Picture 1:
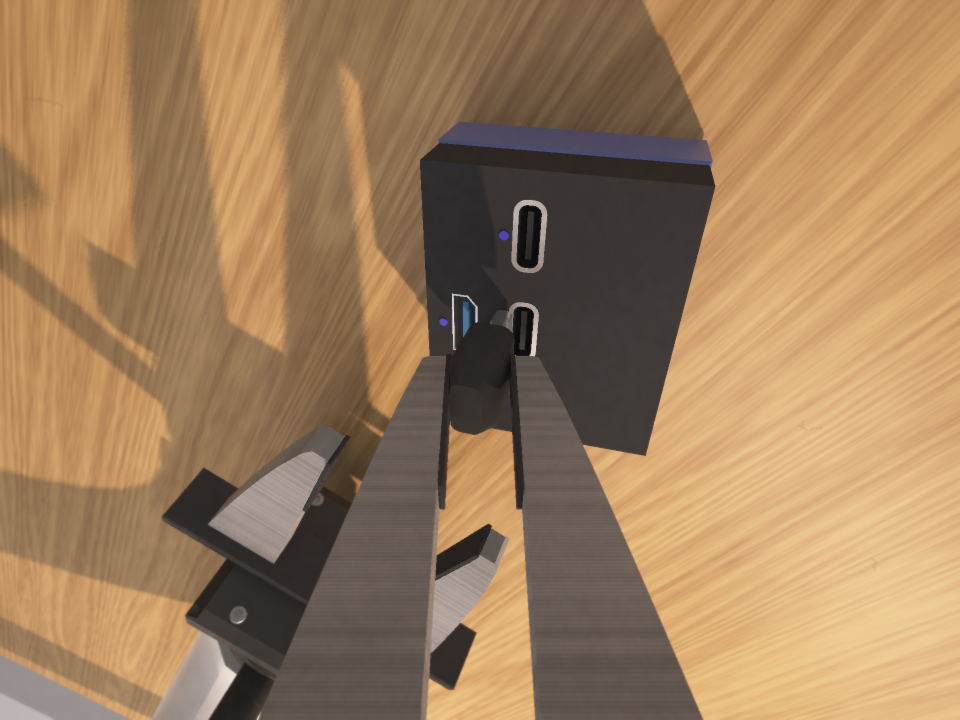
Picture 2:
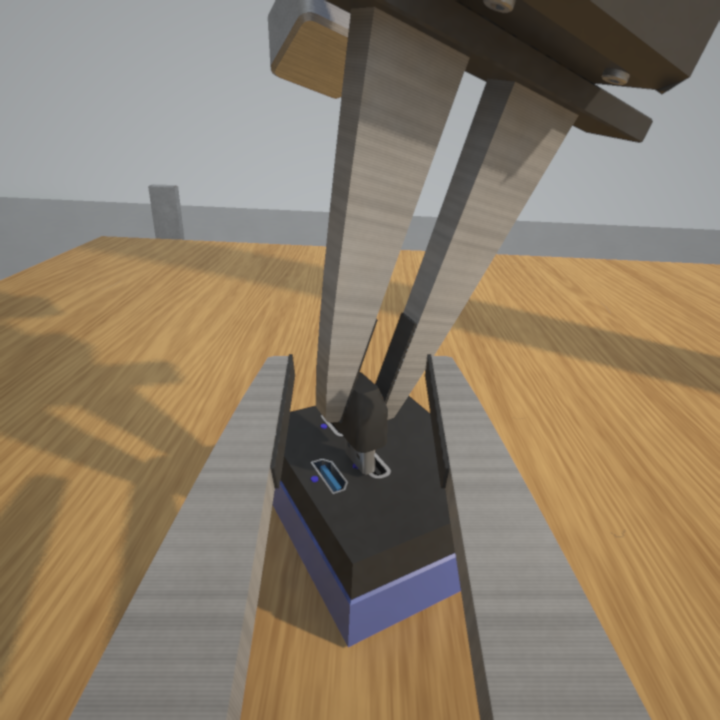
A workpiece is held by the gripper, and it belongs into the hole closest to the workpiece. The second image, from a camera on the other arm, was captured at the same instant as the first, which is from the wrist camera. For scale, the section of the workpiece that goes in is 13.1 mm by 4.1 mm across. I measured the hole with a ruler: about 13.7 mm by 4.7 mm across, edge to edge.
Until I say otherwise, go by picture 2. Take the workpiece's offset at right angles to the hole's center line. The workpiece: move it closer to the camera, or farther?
Farther
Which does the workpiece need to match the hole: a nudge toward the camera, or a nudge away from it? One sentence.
It needs a nudge away from the camera.
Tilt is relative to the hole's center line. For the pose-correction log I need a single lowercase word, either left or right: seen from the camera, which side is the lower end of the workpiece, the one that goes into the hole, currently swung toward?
right
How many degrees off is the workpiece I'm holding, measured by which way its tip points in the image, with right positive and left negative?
2°
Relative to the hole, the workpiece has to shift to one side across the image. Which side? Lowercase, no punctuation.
right
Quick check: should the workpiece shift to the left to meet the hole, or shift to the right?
It should shift to the right.
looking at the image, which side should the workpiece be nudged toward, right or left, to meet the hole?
right
